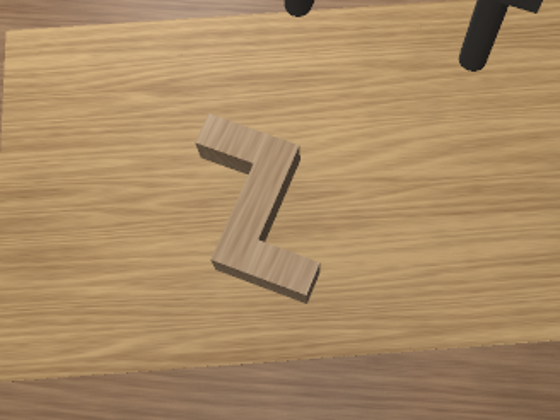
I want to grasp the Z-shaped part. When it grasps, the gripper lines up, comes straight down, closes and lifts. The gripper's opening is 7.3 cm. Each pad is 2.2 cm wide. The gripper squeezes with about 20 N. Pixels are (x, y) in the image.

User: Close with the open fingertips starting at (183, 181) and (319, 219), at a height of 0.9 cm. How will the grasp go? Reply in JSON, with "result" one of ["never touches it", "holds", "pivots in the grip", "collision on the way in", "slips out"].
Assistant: {"result": "holds"}
